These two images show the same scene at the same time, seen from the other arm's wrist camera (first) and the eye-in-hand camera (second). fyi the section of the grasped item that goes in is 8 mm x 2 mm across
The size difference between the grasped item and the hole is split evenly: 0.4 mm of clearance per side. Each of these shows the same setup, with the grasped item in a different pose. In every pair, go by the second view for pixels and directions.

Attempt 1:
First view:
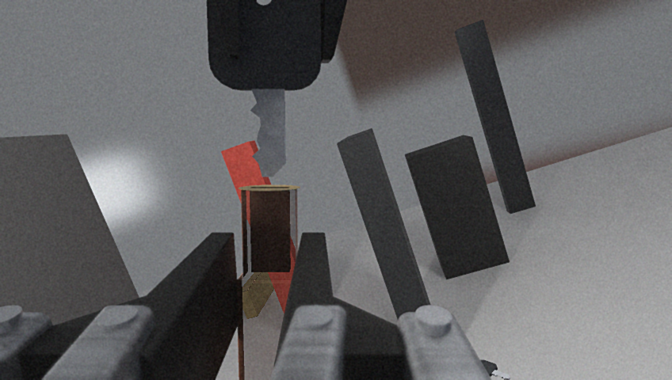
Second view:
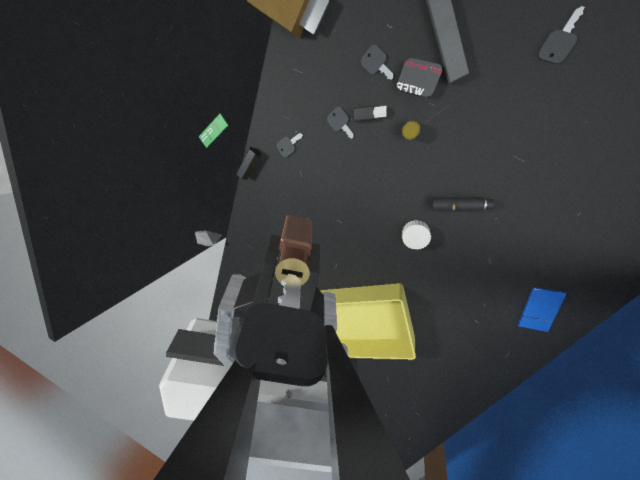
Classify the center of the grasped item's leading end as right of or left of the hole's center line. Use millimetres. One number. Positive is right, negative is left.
-0.4
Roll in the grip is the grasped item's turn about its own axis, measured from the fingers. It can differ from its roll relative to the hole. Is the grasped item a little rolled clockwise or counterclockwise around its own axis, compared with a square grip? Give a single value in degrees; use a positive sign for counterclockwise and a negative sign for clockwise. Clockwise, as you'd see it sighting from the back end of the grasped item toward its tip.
-13
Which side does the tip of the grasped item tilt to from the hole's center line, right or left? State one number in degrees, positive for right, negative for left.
0
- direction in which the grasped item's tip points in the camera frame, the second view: [0.00, -0.43, 0.90]

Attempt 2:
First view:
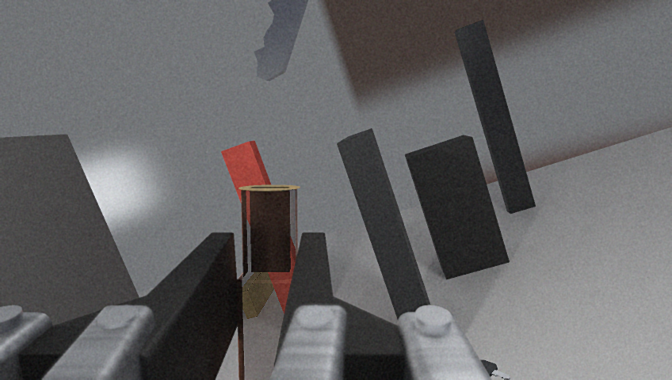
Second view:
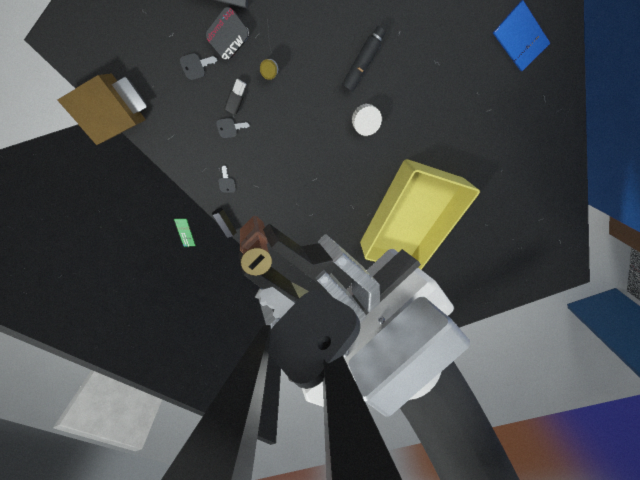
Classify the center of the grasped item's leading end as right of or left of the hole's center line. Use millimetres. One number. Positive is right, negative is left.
0.7
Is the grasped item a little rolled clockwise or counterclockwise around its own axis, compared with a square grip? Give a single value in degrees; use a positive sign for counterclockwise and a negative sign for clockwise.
34
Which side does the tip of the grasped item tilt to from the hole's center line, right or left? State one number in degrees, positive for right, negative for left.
-22
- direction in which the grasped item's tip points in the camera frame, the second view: [-0.58, -0.19, 0.79]
